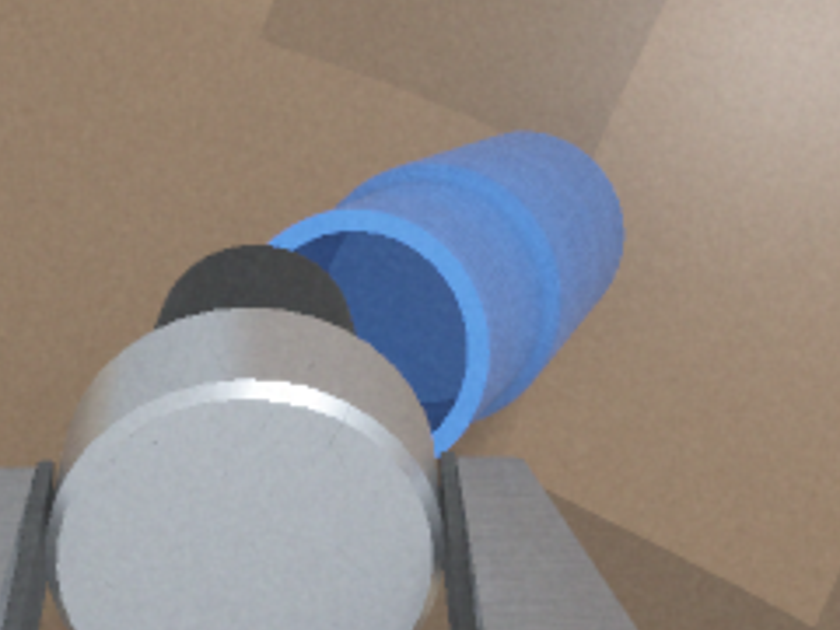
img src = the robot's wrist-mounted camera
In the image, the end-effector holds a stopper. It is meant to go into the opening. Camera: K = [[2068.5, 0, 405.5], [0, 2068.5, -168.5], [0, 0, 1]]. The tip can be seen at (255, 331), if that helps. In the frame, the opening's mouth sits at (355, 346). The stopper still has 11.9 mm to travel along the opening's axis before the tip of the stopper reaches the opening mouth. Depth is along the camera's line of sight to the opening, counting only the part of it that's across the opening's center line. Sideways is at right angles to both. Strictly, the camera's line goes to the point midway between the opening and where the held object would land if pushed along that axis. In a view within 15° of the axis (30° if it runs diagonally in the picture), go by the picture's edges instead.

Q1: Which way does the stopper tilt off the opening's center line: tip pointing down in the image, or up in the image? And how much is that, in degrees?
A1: 26.2° up

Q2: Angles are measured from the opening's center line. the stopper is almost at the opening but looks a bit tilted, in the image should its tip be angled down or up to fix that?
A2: its tip should be angled down.
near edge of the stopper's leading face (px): (336, 283)
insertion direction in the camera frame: [0.19, 0.10, 0.98]
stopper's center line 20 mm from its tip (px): (250, 452)
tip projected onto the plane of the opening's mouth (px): (286, 314)
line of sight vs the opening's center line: 14.9°

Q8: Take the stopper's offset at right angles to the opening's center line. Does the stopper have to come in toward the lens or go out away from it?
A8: in

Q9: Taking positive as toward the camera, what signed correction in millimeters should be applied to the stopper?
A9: +4.6 mm

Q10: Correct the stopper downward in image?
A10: Yes

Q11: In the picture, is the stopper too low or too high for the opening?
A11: It's too high in the picture.
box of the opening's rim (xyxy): [245, 231, 467, 462]
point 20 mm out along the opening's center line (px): (307, 378)
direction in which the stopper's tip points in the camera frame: [-0.05, -0.29, 0.96]
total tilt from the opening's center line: 26.2°
